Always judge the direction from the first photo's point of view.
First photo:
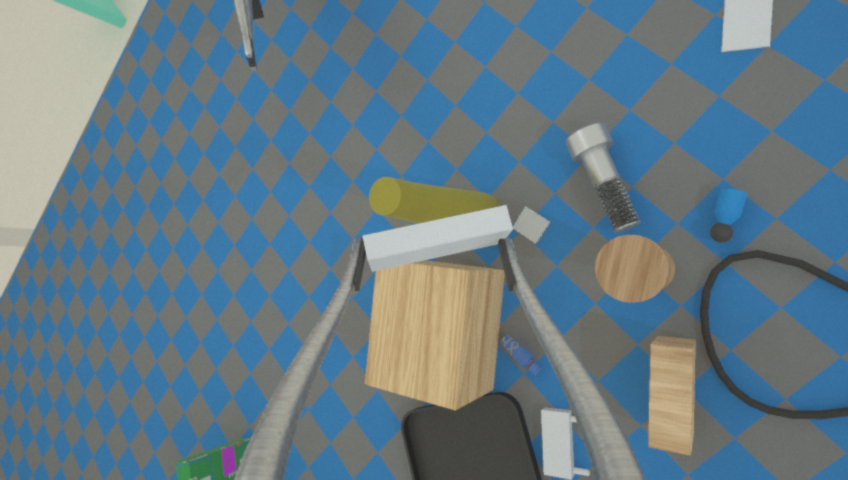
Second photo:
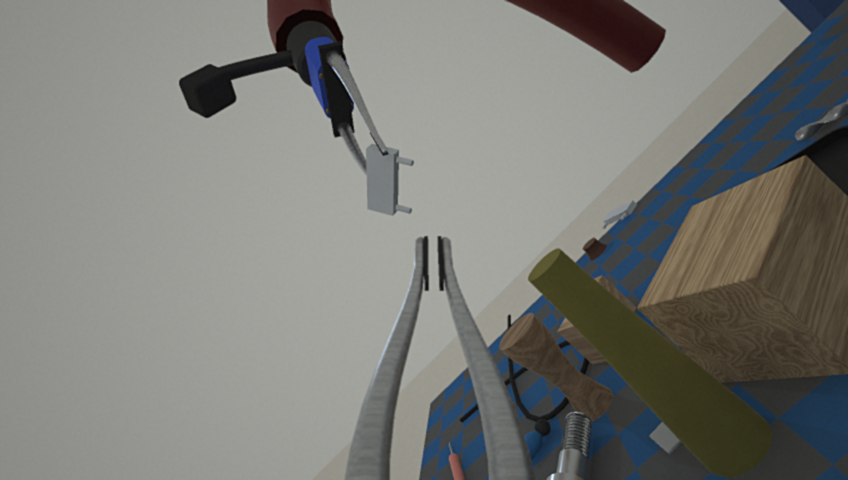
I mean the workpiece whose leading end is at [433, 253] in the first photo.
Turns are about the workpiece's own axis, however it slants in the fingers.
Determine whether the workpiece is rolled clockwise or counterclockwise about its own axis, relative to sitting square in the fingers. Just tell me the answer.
counterclockwise
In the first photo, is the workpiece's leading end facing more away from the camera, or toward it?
away
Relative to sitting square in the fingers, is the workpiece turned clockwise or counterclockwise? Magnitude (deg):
counterclockwise, 13.0°
